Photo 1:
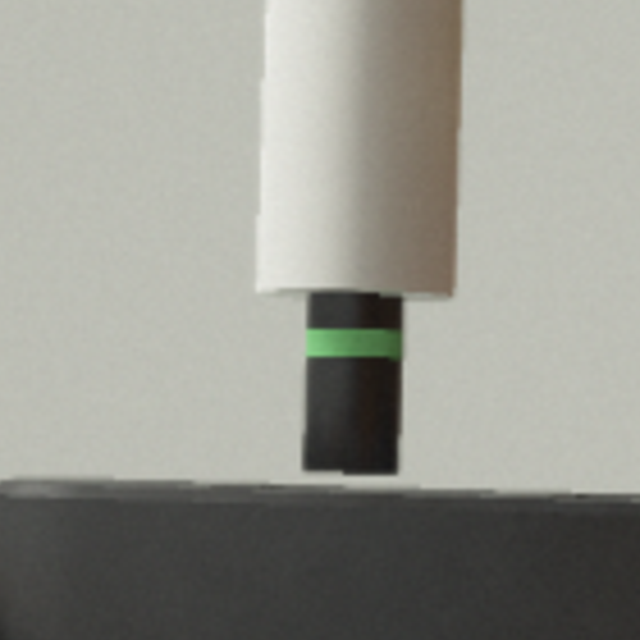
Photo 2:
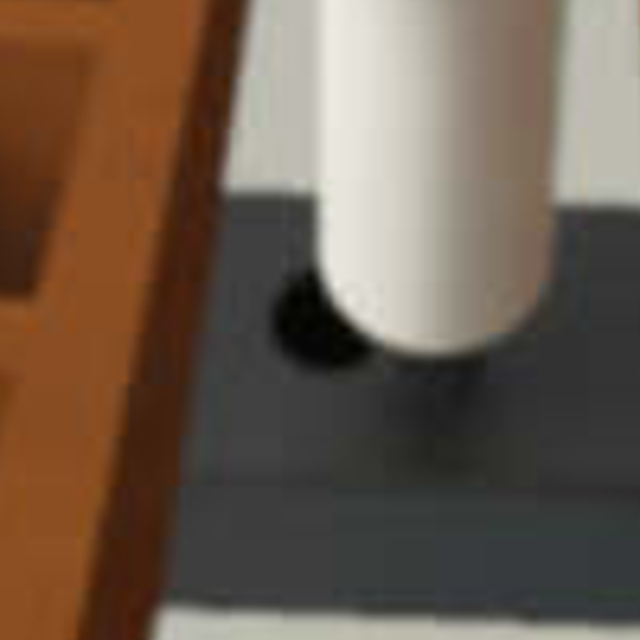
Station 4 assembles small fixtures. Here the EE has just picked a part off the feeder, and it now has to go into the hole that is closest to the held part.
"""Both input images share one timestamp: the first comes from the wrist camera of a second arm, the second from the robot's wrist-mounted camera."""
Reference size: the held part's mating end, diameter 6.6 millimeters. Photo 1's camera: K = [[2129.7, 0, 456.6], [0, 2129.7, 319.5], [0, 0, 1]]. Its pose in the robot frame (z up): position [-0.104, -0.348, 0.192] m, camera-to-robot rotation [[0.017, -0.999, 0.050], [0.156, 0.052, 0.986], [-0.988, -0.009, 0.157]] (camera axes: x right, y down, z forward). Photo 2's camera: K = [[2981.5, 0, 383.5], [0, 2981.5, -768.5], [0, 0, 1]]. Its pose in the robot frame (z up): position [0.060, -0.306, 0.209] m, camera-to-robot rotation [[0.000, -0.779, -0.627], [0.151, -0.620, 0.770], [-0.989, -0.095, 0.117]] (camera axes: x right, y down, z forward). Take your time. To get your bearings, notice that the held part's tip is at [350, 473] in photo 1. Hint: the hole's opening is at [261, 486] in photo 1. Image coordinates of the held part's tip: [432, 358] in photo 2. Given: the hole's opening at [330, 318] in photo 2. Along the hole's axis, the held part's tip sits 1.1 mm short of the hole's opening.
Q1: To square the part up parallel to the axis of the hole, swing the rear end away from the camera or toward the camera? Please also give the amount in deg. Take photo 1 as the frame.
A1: 0 degrees

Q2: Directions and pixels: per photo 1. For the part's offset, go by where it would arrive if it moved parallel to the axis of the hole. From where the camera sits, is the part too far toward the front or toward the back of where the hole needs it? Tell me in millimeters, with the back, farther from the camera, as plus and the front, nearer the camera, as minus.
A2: -3.8 mm
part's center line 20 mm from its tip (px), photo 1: [360, 176]
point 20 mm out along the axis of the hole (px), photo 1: [271, 196]
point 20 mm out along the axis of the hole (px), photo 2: [330, 127]
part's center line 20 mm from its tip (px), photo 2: [440, 166]
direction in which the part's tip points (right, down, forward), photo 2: [-0.01, 0.78, 0.62]
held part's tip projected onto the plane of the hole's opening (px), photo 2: [431, 368]
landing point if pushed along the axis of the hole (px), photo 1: [350, 490]
